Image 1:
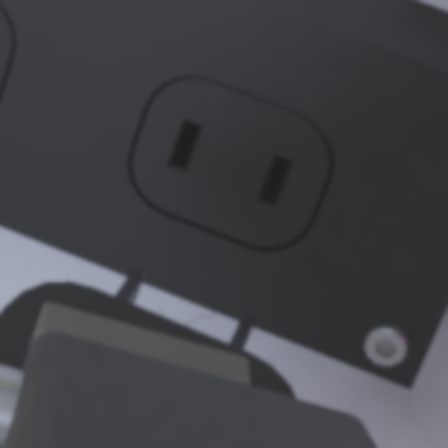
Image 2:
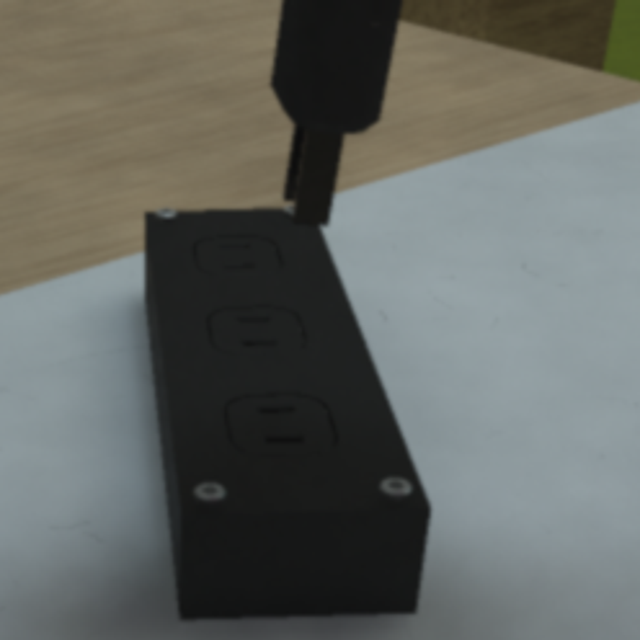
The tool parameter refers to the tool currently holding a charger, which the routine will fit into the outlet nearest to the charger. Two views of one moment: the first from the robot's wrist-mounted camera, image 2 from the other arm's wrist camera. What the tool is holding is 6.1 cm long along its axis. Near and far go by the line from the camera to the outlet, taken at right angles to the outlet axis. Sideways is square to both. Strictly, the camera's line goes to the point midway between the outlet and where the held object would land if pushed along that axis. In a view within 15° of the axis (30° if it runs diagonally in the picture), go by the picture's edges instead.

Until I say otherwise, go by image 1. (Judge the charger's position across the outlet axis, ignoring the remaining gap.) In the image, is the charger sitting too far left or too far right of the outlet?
Right
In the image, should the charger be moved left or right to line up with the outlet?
Left
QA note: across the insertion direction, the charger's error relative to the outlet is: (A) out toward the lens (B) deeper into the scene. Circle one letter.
A
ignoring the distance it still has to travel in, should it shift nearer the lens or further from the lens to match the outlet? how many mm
further from the lens, 1.8 mm
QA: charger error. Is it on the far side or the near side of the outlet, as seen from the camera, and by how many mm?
Near side, 1.8 mm
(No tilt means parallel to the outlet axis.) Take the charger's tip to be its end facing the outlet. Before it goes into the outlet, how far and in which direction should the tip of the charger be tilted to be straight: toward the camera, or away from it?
6° toward the camera
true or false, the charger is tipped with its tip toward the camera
false
